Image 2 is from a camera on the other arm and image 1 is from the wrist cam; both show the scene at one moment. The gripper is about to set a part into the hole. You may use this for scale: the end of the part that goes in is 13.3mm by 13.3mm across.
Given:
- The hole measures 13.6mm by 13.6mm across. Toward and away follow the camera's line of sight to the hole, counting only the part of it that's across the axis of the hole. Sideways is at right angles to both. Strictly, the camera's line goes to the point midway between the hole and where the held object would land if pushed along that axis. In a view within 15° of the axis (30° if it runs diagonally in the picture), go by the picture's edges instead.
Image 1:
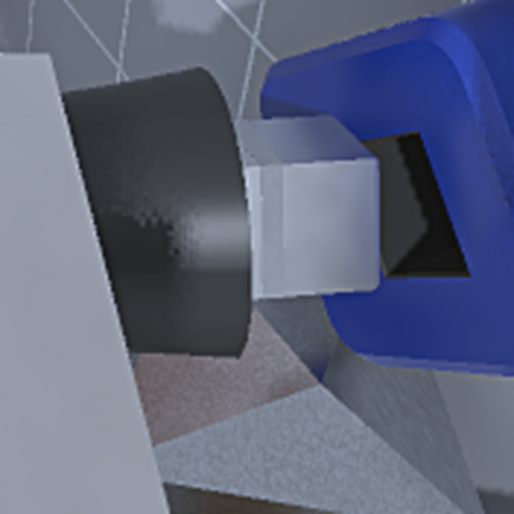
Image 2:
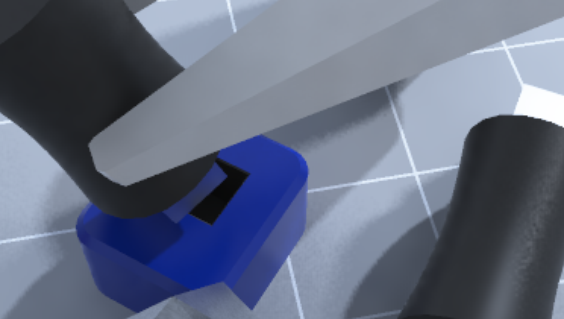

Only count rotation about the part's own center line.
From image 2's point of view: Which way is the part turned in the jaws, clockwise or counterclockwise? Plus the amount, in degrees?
counterclockwise, 17°
